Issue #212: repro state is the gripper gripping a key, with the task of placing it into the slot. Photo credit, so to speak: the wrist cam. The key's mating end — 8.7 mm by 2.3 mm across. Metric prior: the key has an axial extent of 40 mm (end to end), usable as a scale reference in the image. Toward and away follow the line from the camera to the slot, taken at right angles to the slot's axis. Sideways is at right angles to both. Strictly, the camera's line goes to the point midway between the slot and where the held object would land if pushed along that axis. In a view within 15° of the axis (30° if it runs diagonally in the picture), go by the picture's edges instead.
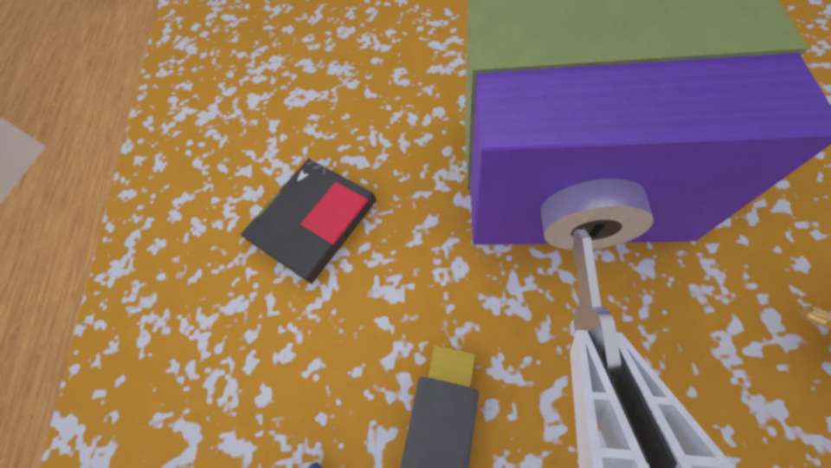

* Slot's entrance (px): (595, 230)
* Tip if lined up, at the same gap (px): (598, 243)
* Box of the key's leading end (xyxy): [573, 229, 584, 231]

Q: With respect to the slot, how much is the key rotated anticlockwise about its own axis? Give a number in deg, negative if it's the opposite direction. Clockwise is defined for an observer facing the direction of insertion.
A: -3

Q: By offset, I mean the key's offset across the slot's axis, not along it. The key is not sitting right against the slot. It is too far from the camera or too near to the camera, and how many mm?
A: Too near to the camera, by 11.6 mm.
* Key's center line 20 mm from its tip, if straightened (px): (591, 298)
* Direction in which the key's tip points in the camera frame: [-0.06, -0.98, 0.19]

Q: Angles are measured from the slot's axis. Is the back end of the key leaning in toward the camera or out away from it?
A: away
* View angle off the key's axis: 81 degrees

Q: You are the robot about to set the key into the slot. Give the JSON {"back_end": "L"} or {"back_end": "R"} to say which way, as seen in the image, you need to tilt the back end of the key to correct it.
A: {"back_end": "R"}

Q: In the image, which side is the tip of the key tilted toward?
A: Right
